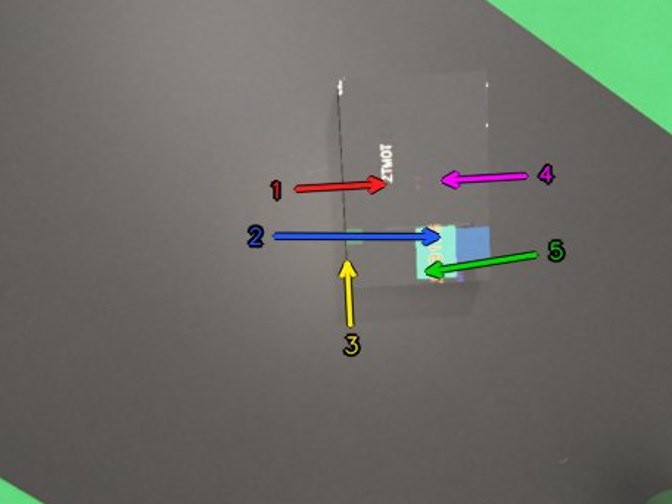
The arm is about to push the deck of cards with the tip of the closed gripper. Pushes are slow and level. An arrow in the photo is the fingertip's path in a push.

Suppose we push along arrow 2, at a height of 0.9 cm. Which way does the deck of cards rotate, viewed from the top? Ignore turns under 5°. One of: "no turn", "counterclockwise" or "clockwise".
counterclockwise
